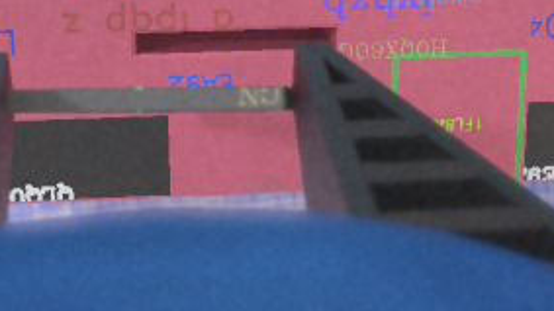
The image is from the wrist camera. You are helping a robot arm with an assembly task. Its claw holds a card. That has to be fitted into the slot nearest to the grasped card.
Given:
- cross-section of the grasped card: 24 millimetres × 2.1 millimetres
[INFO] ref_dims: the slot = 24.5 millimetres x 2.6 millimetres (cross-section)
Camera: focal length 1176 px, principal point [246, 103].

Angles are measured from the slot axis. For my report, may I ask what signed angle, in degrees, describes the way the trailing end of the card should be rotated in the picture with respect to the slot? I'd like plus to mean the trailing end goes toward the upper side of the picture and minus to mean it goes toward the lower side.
-16°
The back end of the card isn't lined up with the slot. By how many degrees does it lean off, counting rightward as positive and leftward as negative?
-11°
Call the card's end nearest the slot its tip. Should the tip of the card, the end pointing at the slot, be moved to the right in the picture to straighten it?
No
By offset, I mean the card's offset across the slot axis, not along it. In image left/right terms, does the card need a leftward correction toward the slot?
No
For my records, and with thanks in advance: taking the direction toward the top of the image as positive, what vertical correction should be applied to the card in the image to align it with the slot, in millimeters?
+4.2 mm
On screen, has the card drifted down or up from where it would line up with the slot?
Down
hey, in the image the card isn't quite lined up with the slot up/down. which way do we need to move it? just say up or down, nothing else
up
